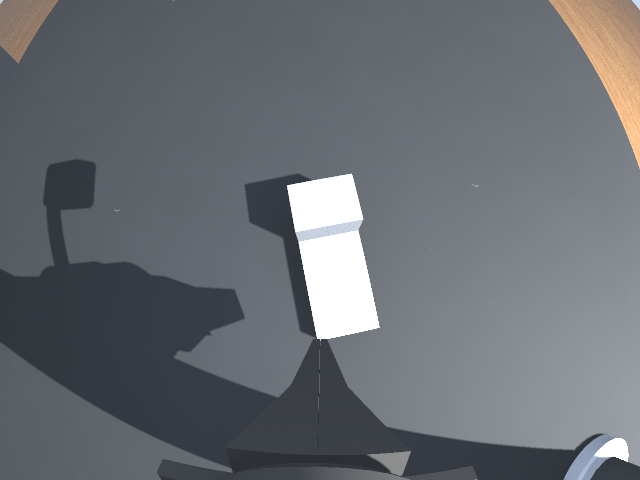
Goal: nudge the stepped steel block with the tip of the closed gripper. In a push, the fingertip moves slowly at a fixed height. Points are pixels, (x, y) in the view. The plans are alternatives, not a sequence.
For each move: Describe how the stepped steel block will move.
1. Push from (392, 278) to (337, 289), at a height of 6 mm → It slides, and turns clockwise by about 30° (seen from above).
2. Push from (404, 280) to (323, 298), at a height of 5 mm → It slides, and turns clockwise by about 40° (seen from above).
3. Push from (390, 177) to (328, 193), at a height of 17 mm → It slides, and turns counterclockwise by about 25° (seen from above).
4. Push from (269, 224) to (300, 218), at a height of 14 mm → It slides, and turns clockwise by about 10° (seen from above).
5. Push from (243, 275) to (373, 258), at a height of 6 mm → It slides, and turns counterclockwise by about 55° (seen from above).
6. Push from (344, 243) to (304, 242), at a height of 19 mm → It slides along with almost no turn.
